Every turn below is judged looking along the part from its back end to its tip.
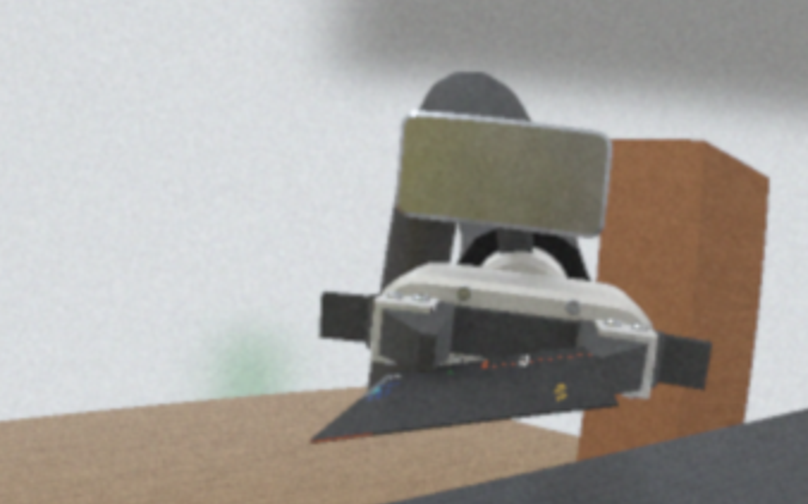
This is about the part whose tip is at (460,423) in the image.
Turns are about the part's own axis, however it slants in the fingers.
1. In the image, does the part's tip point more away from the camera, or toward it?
Toward
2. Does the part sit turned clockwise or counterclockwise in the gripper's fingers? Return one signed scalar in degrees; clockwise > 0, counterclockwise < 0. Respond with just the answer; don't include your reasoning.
15
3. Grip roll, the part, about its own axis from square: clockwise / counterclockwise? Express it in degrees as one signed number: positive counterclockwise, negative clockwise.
-15
